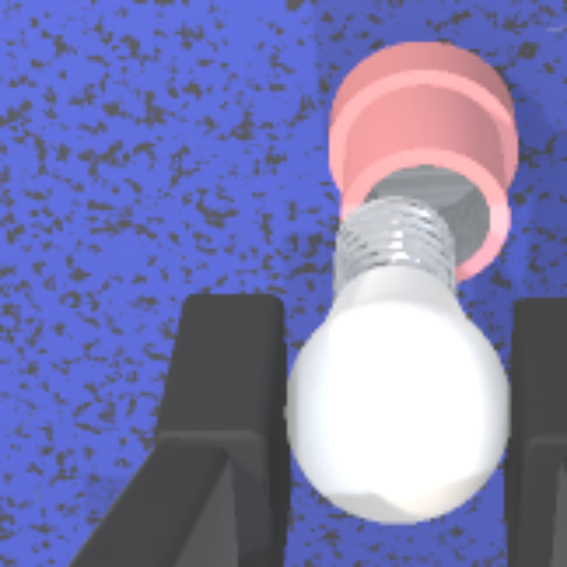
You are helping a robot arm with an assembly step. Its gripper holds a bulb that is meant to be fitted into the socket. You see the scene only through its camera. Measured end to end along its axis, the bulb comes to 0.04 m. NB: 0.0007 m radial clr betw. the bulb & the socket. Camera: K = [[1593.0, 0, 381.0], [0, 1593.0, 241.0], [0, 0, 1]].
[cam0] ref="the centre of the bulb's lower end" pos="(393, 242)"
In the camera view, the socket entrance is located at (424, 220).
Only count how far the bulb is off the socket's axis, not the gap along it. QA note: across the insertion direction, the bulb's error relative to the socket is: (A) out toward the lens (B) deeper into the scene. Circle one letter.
B
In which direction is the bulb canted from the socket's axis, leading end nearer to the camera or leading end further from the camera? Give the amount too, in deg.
nearer, 1.4°
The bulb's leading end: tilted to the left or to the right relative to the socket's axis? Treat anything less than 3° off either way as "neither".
neither
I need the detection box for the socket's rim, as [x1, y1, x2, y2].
[359, 165, 490, 273]
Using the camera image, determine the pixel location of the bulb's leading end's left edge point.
(336, 243)
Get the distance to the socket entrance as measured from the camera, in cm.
18.7 cm
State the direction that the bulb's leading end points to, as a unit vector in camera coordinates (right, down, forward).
[-0.01, -0.59, 0.81]
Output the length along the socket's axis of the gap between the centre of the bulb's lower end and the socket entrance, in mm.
2.8 mm
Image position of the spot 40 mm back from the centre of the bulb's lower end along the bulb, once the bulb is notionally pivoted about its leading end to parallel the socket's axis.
(392, 479)
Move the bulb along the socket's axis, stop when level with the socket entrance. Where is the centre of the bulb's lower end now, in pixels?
(393, 228)
